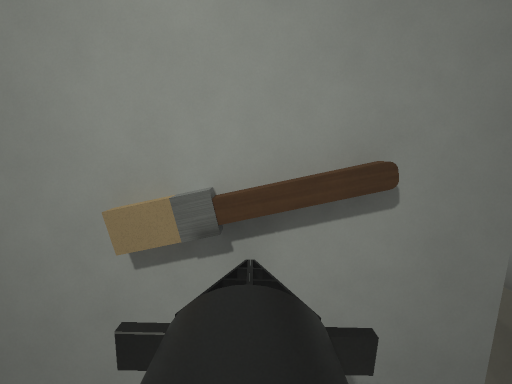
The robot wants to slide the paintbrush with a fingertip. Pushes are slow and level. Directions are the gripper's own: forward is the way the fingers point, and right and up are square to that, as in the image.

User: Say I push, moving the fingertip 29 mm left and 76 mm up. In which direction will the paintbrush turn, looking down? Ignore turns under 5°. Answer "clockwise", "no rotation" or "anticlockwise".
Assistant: clockwise
